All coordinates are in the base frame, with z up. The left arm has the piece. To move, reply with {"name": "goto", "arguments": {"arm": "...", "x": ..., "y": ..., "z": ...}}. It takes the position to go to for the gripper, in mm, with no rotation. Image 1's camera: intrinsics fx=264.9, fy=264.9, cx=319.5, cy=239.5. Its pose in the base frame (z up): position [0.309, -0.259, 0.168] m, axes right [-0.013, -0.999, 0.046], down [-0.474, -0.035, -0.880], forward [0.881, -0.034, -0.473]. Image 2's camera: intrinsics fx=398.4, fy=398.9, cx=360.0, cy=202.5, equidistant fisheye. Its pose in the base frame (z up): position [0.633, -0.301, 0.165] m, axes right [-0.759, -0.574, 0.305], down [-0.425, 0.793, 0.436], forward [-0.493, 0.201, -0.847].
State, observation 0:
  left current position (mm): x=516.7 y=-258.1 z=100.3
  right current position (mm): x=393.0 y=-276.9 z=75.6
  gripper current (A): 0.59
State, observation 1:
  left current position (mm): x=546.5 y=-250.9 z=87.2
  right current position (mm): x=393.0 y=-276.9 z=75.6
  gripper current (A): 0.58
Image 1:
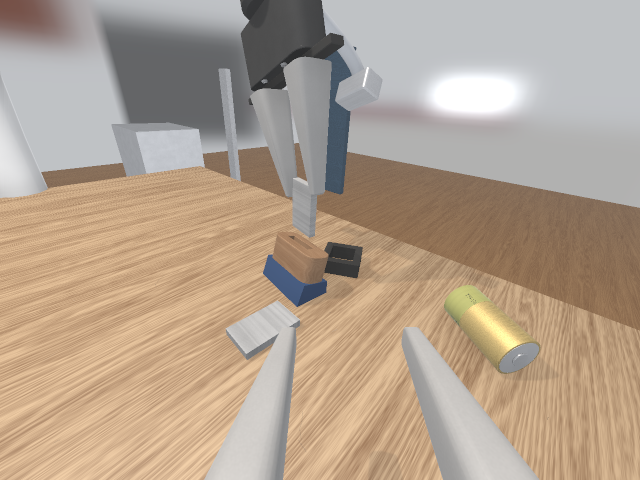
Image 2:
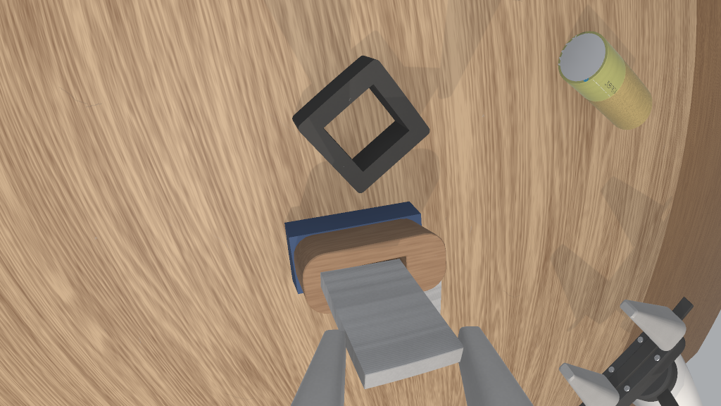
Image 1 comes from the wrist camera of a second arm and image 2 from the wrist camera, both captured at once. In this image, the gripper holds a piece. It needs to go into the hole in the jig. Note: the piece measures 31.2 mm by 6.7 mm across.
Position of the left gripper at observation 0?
x=516.7 y=-258.1 z=100.3
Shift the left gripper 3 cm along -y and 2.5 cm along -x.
{"name": "goto", "arguments": {"arm": "left", "x": 521.5, "y": -280.9, "z": 87.2}}
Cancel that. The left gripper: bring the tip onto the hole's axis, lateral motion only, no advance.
{"name": "goto", "arguments": {"arm": "left", "x": 538.2, "y": -250.8, "z": 88.6}}
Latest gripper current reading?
0.58 A
